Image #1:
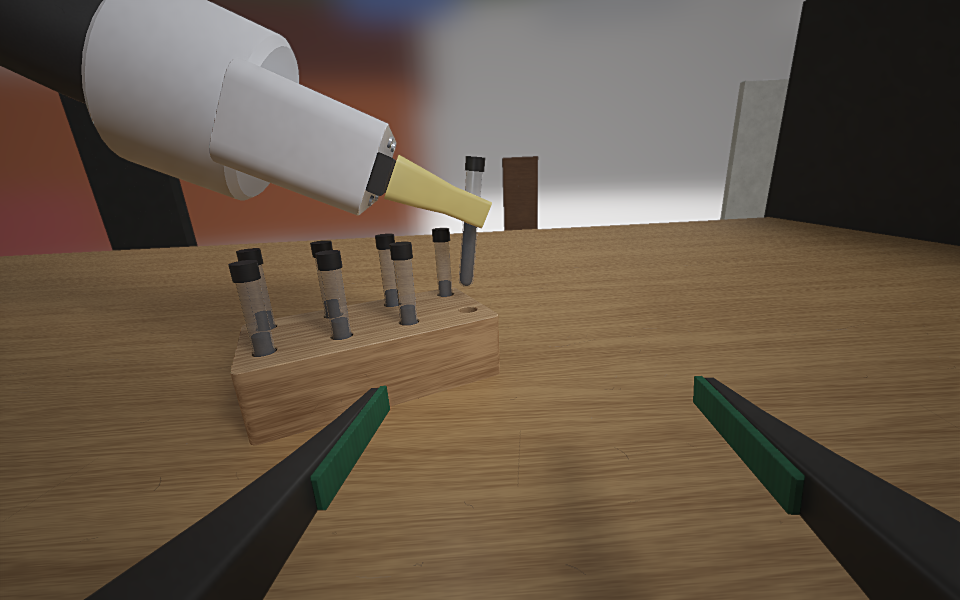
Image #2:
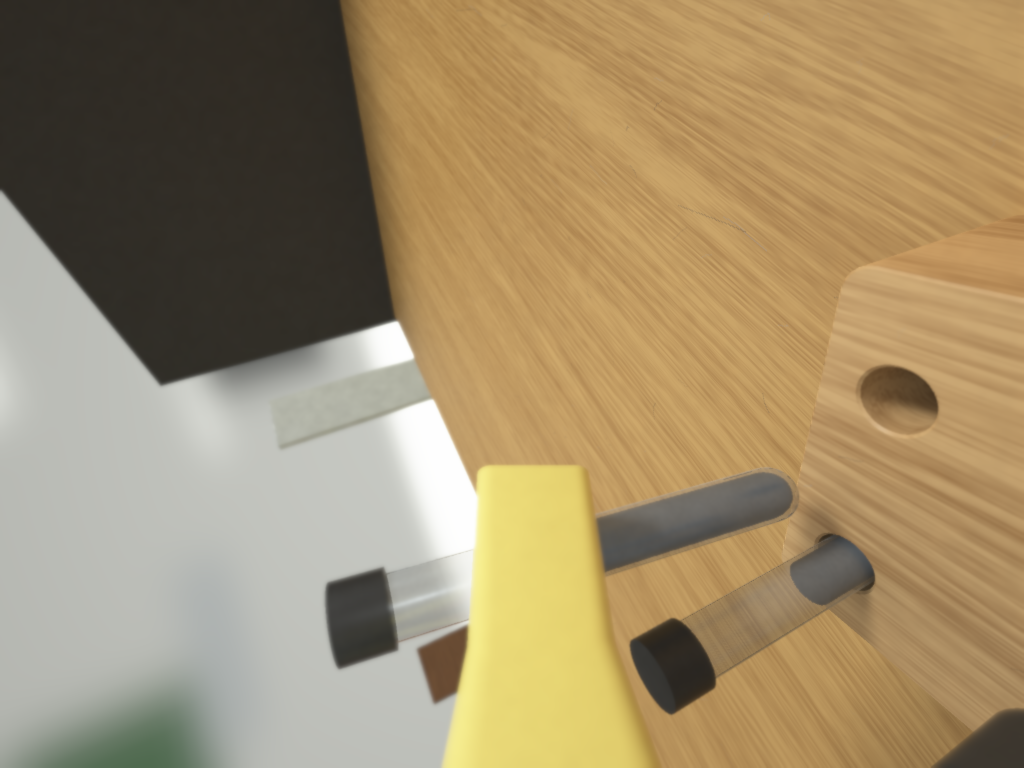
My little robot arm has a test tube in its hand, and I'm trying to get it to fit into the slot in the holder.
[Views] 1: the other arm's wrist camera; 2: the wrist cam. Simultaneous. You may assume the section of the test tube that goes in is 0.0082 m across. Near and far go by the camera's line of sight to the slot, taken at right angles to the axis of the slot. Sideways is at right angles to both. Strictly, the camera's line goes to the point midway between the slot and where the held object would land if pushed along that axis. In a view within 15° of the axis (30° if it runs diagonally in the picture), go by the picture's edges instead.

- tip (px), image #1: (465, 287)
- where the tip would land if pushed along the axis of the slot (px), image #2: (820, 472)
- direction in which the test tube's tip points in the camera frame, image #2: [0.95, -0.19, 0.25]
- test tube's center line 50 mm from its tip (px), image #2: (478, 581)
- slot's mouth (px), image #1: (467, 309)
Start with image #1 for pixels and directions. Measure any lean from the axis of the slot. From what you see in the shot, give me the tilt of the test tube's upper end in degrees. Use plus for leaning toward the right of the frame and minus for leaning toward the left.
7°
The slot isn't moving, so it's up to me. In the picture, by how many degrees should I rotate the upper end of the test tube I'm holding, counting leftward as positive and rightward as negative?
7°
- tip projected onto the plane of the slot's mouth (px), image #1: (466, 298)
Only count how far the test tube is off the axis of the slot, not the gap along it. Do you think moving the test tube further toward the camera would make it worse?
No
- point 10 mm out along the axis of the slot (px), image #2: (840, 426)
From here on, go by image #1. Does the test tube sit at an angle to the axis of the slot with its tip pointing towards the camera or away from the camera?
away
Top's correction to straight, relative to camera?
2° away from the camera.
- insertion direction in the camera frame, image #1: [0.04, 0.95, 0.32]
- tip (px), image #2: (789, 487)
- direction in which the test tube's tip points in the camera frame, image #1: [-0.09, 0.94, 0.33]
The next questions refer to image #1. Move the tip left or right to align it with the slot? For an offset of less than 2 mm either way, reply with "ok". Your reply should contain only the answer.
ok
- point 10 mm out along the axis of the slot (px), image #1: (466, 290)
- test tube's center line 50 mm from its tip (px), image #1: (472, 194)
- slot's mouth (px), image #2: (894, 401)
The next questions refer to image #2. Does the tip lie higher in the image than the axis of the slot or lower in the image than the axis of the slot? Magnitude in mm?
lower, 4.1 mm
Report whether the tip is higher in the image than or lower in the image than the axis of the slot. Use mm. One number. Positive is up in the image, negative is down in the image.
-4.1
